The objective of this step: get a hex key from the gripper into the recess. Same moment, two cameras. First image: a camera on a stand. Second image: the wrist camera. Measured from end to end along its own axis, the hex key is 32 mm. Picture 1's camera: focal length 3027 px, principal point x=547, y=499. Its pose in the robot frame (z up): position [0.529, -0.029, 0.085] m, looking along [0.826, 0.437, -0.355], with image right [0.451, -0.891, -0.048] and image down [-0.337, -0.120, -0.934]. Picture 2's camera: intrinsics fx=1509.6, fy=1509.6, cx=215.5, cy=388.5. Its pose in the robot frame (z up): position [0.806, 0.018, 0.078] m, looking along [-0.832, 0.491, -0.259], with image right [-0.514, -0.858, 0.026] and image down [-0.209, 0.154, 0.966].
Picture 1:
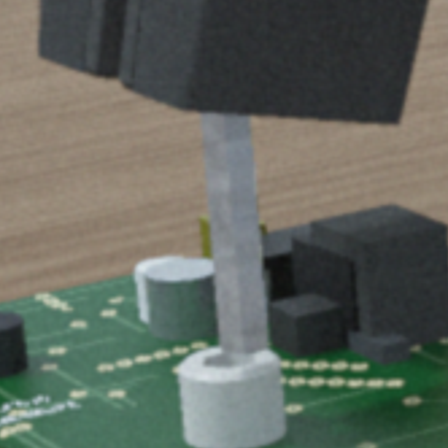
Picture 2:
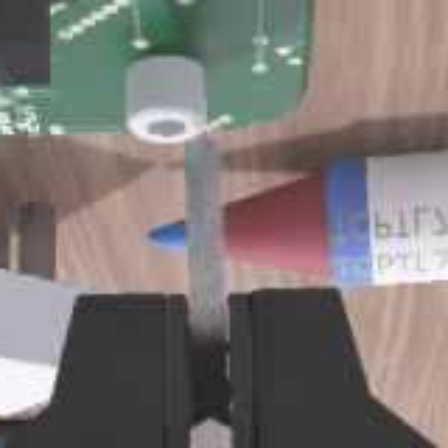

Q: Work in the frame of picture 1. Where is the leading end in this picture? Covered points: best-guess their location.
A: x=245, y=348

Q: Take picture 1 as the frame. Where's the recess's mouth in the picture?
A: x=229, y=359

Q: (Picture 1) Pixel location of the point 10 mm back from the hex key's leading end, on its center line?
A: x=233, y=208

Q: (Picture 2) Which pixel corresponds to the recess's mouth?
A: x=166, y=128

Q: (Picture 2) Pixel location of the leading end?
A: x=202, y=145

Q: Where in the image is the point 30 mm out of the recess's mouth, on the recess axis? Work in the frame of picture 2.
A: x=172, y=447

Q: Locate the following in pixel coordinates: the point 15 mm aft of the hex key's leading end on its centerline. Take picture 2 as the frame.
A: x=207, y=300

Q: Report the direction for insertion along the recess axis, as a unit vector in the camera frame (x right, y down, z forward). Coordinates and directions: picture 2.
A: [-0.03, -0.97, 0.26]

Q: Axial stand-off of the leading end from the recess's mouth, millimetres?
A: 1.7 mm

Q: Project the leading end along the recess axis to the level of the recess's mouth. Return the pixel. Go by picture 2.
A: x=201, y=128

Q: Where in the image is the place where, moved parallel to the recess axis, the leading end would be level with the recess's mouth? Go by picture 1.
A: x=247, y=371

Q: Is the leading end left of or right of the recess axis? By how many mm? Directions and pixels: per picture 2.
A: 3.2 mm right

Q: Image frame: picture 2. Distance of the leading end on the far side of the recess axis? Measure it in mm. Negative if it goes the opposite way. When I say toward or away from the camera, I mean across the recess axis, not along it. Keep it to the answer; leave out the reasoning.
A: 0.2
